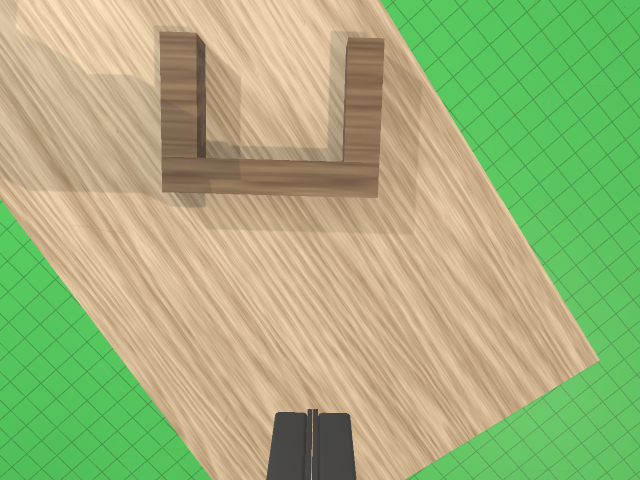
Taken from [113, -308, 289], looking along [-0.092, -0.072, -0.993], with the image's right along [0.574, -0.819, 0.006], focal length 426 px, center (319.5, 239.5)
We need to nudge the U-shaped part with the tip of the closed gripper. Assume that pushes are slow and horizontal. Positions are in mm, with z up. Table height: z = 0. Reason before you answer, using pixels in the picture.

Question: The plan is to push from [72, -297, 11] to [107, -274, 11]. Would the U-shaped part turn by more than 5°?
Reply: Center of mass: [272, 138]
Path: [267, 231] to [268, 167]
Looking along the push, its line passes 2 mm left of the center of mass.
That leaves almost no lever to turn it.
Answer: No.
